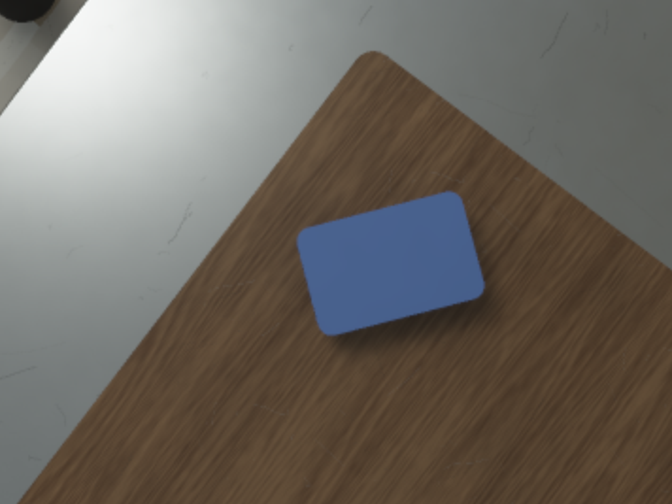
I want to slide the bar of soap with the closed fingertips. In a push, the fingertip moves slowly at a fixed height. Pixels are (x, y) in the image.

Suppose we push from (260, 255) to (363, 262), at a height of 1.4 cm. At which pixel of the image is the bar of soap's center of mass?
(387, 263)

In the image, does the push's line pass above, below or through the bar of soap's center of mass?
Through it

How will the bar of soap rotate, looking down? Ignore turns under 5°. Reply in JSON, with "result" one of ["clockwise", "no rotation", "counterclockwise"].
{"result": "no rotation"}
